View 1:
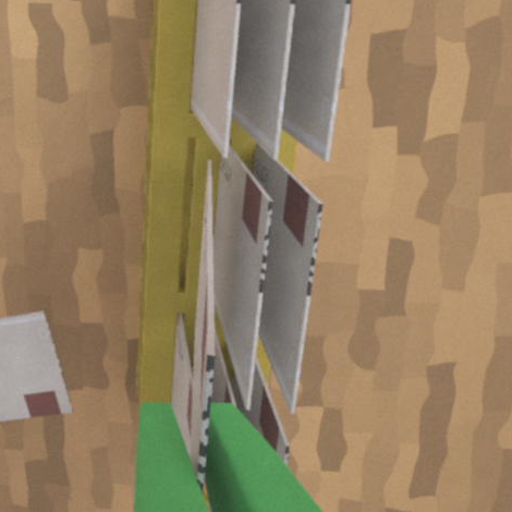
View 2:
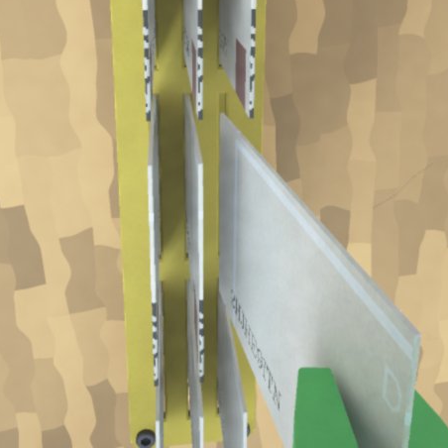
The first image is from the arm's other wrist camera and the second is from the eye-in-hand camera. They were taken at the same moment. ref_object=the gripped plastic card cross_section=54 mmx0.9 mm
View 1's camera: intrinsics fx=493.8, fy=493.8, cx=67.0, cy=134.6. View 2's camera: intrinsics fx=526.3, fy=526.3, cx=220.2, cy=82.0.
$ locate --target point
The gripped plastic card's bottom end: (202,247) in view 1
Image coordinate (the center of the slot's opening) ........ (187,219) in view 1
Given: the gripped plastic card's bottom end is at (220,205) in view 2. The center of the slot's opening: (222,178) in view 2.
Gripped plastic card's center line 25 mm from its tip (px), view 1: (201,291)
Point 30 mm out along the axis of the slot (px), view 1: (199,263)
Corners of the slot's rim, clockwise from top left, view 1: (189,139), (196,139), (185,293), (178,292)
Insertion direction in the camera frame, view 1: [0.12, -0.24, 0.96]
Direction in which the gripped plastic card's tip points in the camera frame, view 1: [0.27, -0.23, 0.94]
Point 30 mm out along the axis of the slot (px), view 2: (235,227)
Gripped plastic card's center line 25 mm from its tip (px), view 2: (248,254)
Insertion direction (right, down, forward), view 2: [-0.11, -0.24, 0.96]
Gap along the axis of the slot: 1.9 cm
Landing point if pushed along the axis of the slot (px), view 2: (214,177)
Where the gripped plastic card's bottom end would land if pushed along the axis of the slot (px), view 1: (194,221)
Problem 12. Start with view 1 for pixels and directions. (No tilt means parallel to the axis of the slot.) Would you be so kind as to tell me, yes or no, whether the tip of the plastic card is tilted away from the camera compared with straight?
Yes
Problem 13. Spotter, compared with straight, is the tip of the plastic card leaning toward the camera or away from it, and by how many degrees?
Away from the camera, 3.0°
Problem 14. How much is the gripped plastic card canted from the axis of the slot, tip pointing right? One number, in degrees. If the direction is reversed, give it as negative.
8.2
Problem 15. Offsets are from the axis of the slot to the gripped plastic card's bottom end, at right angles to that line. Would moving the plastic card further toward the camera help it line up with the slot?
Yes
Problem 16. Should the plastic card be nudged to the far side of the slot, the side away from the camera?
No
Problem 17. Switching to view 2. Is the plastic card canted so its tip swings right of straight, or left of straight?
Left
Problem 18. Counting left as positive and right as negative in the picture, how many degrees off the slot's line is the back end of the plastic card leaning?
-8.4°
